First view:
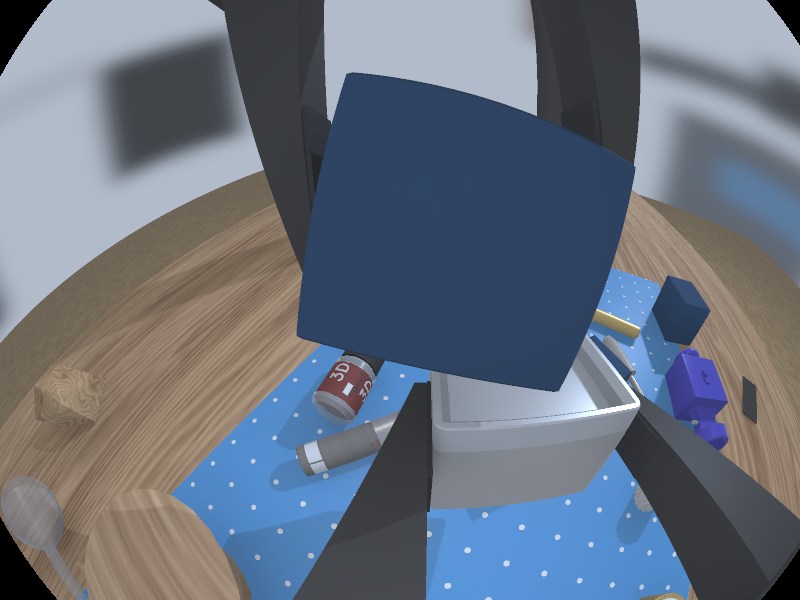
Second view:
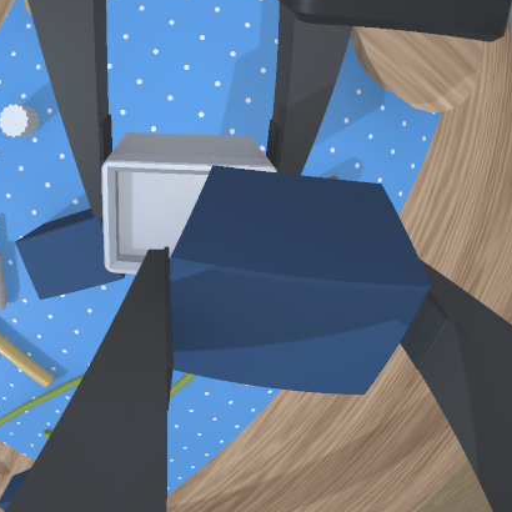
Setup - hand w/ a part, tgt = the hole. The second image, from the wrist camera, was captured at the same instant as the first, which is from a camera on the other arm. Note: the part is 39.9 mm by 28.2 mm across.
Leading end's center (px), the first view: (432, 331)
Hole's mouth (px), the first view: (531, 367)
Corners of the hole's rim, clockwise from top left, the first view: (443, 336), (577, 334), (627, 398), (451, 415)
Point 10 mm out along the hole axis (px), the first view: (540, 330)
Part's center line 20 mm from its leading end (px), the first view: (462, 222)
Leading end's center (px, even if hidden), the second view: (289, 227)
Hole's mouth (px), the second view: (187, 225)
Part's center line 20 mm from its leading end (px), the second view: (288, 281)
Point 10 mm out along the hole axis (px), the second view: (187, 243)
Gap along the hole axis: 14.2 mm
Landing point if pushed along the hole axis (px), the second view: (275, 204)
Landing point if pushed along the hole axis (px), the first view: (430, 389)
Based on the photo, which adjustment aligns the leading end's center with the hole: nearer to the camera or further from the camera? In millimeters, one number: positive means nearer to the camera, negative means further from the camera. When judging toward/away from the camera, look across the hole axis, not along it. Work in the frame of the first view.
-13.6
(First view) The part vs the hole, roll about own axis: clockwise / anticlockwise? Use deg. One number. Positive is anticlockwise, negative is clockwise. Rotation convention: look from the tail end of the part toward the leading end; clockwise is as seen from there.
0
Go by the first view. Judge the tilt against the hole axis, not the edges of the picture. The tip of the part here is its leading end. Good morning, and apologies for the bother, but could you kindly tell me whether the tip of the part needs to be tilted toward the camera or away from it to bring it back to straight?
Away
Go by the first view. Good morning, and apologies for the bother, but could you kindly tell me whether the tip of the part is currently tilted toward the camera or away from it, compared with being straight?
Toward
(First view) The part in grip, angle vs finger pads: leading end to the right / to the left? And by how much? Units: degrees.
18° left
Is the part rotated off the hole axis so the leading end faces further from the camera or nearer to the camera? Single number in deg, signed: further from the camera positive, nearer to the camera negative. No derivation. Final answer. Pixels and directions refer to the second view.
-1
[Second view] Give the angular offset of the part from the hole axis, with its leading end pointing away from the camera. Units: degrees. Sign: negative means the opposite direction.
-1
